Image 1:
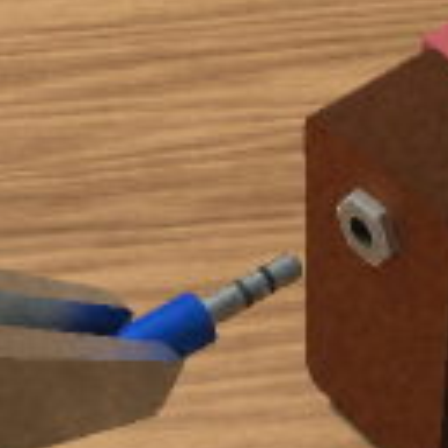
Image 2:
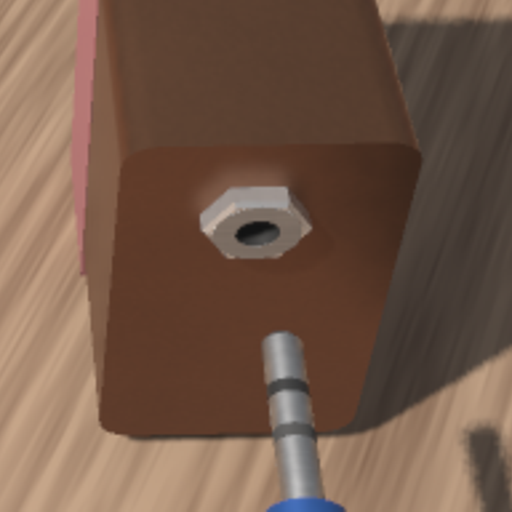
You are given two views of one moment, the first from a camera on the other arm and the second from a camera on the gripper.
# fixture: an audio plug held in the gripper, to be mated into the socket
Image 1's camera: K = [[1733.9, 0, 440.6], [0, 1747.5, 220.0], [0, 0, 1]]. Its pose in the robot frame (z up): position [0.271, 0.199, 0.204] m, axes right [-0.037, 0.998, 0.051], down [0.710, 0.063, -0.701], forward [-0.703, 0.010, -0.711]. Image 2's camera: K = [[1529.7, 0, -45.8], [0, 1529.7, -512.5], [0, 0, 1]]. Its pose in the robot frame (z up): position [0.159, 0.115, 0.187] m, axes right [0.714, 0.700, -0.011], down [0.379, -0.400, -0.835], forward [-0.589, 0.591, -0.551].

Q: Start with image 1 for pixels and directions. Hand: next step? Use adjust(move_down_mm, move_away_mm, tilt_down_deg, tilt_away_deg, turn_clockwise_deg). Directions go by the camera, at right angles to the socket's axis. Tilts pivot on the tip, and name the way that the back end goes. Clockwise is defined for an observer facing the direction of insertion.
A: adjust(0.9, 1.2, 2, -2, 0)
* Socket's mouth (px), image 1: (361, 232)
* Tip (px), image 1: (296, 263)
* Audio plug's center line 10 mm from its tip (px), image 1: (228, 301)
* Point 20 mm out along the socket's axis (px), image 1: (233, 311)
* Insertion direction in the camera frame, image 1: [0.73, -0.46, 0.51]
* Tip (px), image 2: (280, 338)
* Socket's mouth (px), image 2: (257, 233)
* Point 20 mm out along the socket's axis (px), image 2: (301, 466)
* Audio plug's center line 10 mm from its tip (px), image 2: (297, 462)
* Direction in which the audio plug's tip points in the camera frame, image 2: [0.04, -0.55, 0.83]
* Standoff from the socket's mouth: 10.4 mm
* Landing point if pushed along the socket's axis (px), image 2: (259, 224)
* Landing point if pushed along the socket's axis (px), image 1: (361, 223)
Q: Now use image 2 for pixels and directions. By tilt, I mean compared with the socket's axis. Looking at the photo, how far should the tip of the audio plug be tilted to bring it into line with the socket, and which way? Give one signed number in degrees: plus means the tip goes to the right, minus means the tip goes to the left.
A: -3°
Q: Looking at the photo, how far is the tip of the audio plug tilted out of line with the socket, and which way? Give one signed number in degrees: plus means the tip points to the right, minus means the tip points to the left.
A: 3°
